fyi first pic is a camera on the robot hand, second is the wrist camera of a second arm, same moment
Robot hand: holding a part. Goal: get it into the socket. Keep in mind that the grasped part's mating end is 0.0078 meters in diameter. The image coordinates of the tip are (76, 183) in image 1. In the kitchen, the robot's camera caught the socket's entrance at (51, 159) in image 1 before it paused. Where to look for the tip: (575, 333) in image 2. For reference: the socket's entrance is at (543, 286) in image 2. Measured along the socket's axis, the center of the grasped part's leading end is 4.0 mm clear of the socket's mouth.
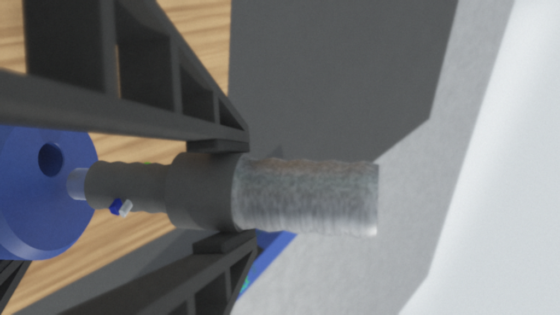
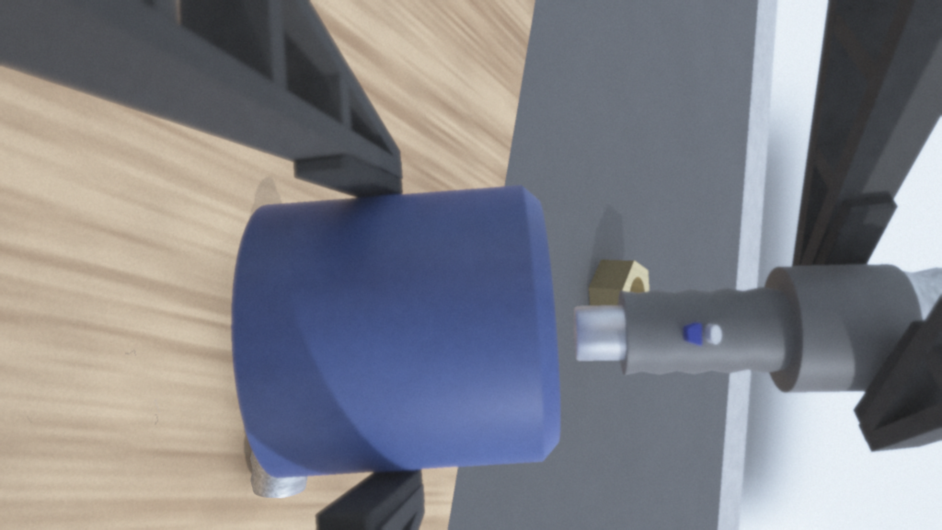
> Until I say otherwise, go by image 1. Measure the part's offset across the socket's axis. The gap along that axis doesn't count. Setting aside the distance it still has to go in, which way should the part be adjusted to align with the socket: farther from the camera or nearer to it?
Nearer

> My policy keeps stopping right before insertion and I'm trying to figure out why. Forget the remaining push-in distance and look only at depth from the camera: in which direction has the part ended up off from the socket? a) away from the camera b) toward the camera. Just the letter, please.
a

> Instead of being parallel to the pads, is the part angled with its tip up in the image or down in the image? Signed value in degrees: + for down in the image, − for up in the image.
-6

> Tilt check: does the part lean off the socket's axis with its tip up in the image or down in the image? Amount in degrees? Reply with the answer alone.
Up, 4°
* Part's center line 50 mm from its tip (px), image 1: (272, 194)
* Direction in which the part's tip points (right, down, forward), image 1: [-0.97, -0.03, 0.24]
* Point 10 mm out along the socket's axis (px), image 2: (612, 281)
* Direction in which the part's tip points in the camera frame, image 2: [-1.00, 0.03, 0.08]
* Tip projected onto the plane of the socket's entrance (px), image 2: (547, 335)
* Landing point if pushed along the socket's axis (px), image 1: (62, 183)

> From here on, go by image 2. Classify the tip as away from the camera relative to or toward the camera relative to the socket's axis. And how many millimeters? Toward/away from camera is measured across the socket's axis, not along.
Toward, 0.6 mm

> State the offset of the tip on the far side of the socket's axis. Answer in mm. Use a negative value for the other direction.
-0.6
